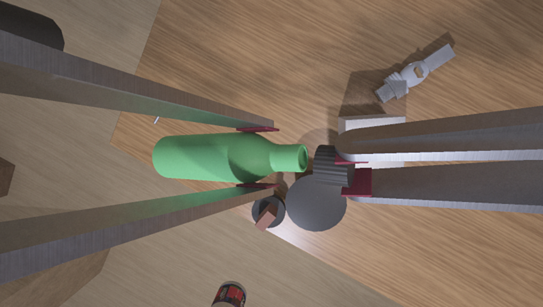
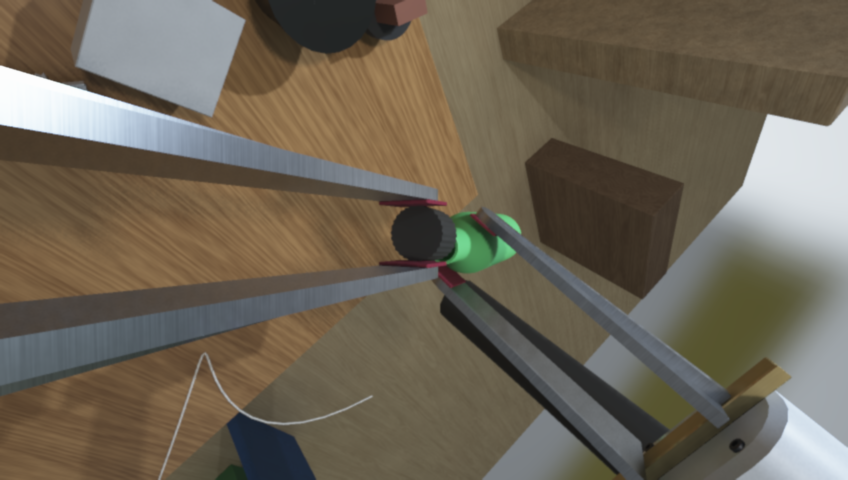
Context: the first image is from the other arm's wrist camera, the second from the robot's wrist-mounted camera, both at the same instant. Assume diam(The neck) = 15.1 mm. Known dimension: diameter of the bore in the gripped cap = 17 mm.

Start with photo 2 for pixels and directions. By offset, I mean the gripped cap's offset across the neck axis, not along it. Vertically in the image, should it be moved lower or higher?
Lower

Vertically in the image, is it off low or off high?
High

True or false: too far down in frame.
False

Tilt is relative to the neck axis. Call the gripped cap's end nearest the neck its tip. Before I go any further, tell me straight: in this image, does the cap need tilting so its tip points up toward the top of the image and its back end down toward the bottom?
Yes
